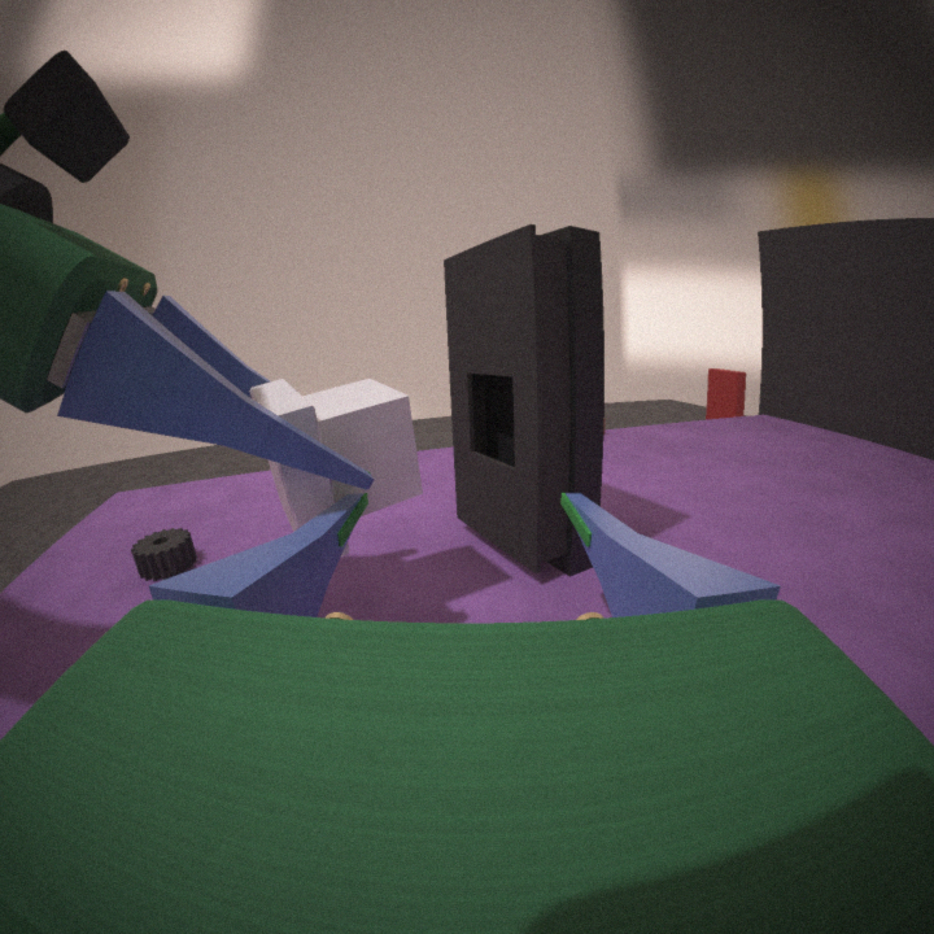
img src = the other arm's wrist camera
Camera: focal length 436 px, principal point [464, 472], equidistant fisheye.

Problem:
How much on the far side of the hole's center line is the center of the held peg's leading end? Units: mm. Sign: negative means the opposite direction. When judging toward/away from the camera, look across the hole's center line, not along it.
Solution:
-7

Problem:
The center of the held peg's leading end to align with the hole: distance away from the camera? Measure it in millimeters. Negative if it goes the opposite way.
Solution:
7

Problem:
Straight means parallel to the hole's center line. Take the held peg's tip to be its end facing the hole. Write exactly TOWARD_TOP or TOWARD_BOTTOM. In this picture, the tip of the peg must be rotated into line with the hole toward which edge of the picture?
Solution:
TOWARD_BOTTOM

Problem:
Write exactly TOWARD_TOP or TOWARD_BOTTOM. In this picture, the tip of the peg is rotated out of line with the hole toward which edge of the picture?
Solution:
TOWARD_TOP

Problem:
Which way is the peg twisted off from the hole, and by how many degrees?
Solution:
Clockwise, 8°

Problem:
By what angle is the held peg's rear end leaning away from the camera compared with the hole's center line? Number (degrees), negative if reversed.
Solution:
-2

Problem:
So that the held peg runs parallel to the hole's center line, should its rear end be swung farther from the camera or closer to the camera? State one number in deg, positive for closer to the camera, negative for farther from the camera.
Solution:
-2
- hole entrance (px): [489, 418]
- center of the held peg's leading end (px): [394, 432]
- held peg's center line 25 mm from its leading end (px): [338, 450]
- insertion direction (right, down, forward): [0.88, -0.17, 0.43]
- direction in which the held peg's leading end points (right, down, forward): [0.84, -0.31, 0.44]
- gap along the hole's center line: 50 mm
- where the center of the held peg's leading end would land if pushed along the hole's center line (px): [497, 418]
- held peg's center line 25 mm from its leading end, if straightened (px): [335, 442]
